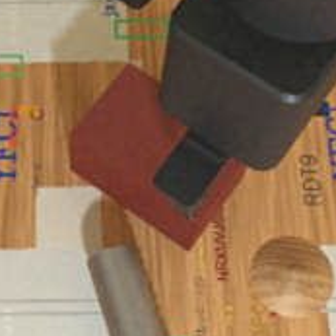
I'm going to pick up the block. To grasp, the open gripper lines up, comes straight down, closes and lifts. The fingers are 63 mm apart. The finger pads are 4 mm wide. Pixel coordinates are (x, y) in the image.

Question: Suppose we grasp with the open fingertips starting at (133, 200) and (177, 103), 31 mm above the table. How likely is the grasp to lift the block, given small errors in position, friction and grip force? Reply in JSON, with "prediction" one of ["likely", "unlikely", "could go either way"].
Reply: {"prediction": "likely"}
